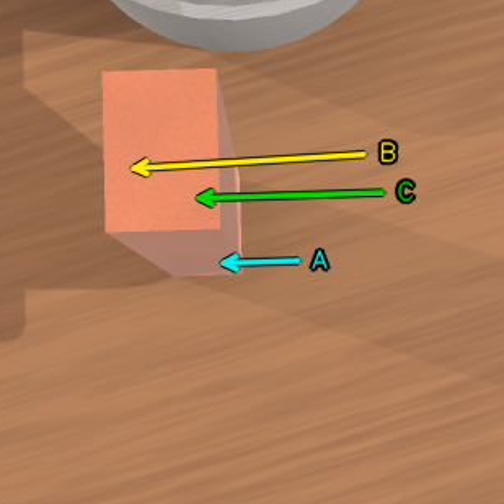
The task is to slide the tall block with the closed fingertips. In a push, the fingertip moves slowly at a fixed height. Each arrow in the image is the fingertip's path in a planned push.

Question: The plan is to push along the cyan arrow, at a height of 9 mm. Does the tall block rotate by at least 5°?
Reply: Yes.
